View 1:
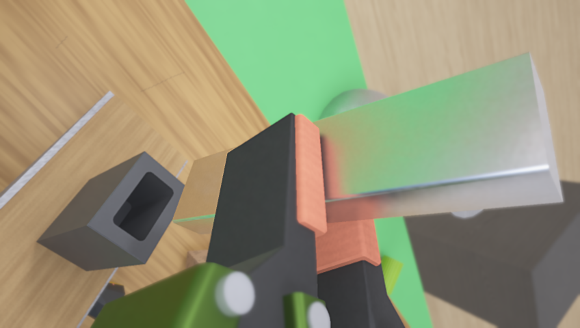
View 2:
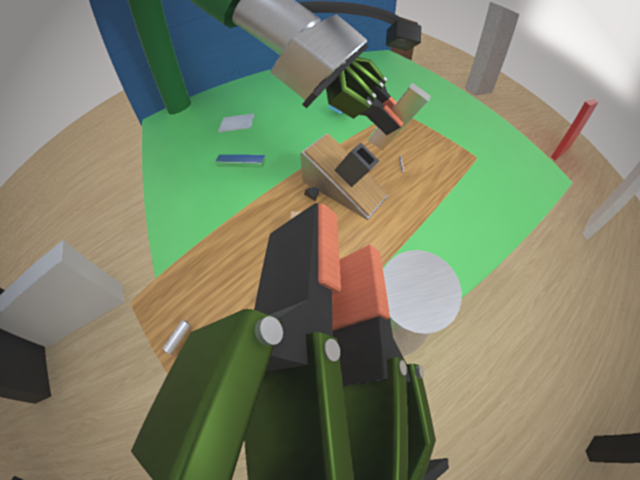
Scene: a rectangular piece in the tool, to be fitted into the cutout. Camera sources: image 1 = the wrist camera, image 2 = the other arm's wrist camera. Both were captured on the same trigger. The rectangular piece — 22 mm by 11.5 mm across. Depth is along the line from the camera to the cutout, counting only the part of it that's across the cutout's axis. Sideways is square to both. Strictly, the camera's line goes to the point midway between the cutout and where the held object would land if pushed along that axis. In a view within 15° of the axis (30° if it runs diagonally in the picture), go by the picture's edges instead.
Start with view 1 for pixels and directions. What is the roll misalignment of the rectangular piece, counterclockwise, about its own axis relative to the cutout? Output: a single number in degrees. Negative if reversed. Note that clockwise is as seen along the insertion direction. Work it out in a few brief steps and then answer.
Across its tip, its midline runs from (187, 228) to (208, 166)
Matched to the cutout, that would run from (180, 225) to (213, 171)
So it's rolled about 13° counterclockwise
Answer: 13
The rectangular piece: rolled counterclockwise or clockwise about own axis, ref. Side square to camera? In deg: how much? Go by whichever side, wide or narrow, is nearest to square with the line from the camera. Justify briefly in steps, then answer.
Across its tip, its midline runs from (187, 228) to (208, 166)
Square to the camera, that would run from (204, 230) to (191, 163)
So it's rolled about 34° clockwise
Answer: 34° clockwise
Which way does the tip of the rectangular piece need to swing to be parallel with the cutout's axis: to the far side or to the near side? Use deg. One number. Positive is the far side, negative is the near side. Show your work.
Tip at (198, 196)
50 mm back along its center line: (322, 170)
If it were straight, that would be at (323, 158)
The difference has a component of 3.9 px to the near side
At about 2.35 px/mm, that's 3.9 / 2.35 = 1.7 mm
Its back end leans asin(1.7 / 50) = 2° that way, so its tip points to the far side
Answer: -2
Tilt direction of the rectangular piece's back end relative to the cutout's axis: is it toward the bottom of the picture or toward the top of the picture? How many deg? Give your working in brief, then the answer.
Tip at (198, 196)
50 mm back along its center line: (322, 170)
If it were straight, that would be at (323, 158)
The difference has a component of 10.8 px toward the bottom of the picture
At about 4.27 px/mm, that's 10.8 / 4.27 = 2.5 mm
Its back end leans asin(2.5 / 50) = 3° that way, so its tip points toward the top of the picture
Answer: 3° down
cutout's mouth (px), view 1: (145, 205)
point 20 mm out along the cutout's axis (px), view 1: (174, 195)
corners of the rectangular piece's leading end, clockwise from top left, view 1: (194, 158), (221, 174), (201, 235), (171, 222)
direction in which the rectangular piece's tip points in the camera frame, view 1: [-0.74, 0.18, 0.64]
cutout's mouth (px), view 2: (365, 155)
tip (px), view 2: (376, 142)
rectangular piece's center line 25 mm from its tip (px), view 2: (386, 130)
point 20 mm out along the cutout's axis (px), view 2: (373, 148)
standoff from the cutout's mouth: 32.4 mm
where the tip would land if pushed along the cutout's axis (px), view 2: (363, 155)
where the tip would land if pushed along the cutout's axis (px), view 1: (147, 211)
